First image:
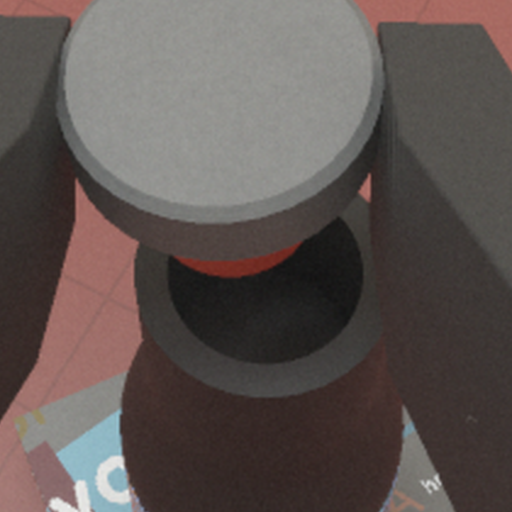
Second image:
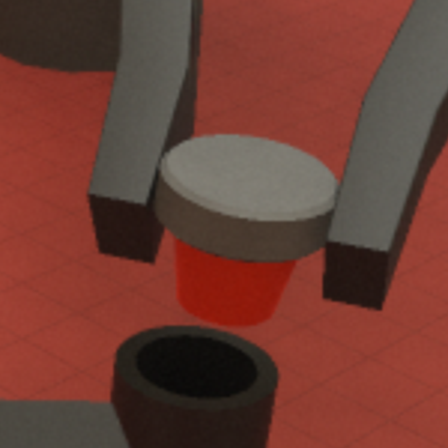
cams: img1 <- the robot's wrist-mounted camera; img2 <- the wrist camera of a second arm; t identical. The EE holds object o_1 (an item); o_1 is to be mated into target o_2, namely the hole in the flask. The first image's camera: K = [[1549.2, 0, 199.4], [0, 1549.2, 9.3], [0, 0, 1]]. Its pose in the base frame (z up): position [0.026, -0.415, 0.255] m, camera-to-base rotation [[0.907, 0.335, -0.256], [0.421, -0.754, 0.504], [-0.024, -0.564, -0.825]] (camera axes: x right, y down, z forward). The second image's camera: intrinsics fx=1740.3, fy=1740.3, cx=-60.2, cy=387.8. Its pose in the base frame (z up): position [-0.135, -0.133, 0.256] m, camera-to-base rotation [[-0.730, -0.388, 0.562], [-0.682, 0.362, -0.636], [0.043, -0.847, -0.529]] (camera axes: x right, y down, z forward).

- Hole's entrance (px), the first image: (265, 270)
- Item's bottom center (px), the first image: (232, 200)
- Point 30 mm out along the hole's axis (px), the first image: (268, 126)
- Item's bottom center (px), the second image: (225, 300)
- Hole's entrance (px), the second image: (196, 365)
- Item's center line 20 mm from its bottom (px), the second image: (247, 191)
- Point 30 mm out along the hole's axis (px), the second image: (219, 205)
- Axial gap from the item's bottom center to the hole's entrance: 14 mm
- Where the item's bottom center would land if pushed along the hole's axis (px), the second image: (214, 372)
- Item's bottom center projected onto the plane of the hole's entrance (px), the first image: (233, 261)

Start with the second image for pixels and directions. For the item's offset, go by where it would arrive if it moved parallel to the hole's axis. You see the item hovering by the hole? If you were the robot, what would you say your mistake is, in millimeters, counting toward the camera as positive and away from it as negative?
+1 mm

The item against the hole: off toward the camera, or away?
toward the camera

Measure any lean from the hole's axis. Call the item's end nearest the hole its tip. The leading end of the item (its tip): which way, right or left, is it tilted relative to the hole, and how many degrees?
Left, 3°

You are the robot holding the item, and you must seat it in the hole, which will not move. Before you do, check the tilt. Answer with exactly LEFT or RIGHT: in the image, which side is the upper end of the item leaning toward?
RIGHT

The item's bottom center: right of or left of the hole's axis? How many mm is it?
Right, 3 mm

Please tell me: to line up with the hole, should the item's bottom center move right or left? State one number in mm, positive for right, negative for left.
-3

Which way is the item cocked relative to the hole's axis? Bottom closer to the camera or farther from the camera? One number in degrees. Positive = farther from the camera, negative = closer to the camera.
1

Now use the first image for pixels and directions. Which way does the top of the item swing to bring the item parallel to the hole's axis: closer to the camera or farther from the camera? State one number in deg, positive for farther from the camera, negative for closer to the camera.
-1
